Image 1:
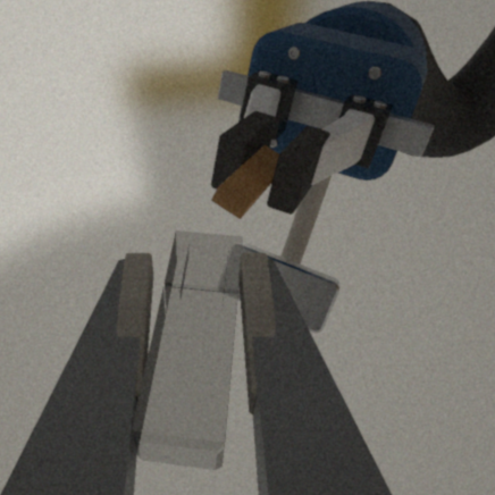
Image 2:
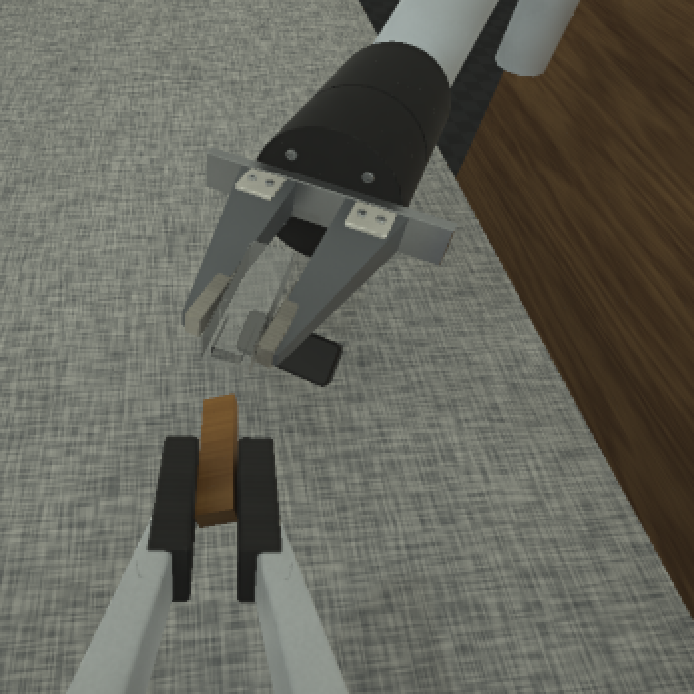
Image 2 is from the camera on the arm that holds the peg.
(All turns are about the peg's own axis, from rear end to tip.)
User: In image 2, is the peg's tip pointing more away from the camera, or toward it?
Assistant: Away

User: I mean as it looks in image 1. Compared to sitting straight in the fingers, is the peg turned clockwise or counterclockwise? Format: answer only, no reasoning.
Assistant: Clockwise
